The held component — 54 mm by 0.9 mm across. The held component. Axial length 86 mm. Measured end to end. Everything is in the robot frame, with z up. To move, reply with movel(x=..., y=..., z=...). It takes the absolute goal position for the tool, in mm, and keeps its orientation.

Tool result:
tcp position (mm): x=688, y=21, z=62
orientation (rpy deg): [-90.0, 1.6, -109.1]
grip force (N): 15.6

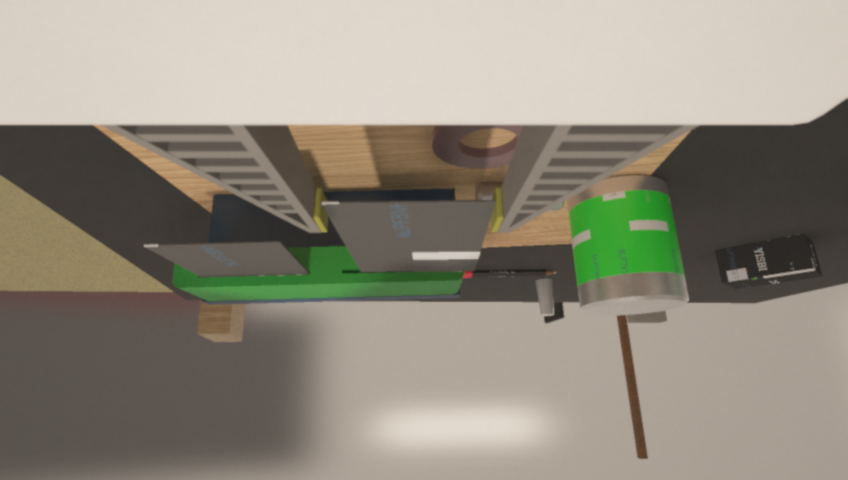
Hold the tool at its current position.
movel(x=688, y=21, z=62)
